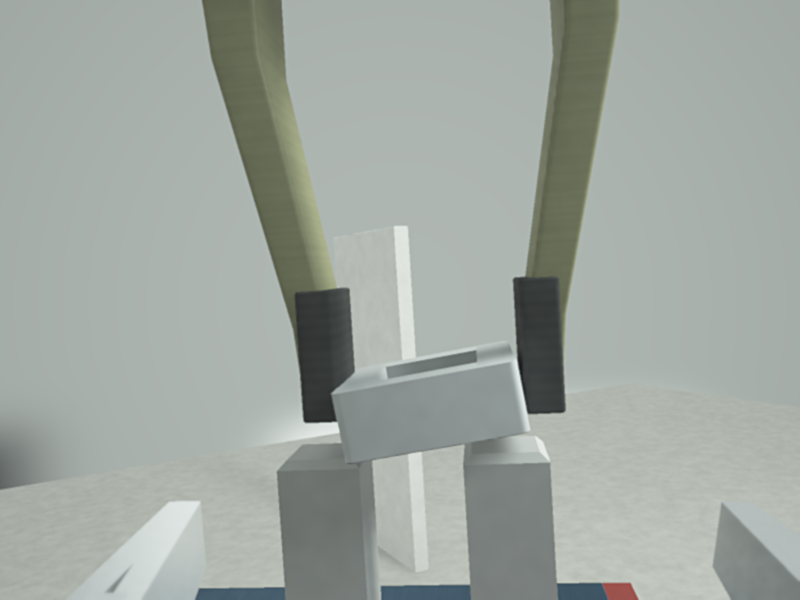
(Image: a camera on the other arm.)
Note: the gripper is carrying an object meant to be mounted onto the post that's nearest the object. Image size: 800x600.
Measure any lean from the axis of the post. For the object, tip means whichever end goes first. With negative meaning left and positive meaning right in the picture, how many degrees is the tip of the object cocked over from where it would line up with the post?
8°
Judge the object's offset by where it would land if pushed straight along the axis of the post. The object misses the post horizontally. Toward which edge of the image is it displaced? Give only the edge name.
left
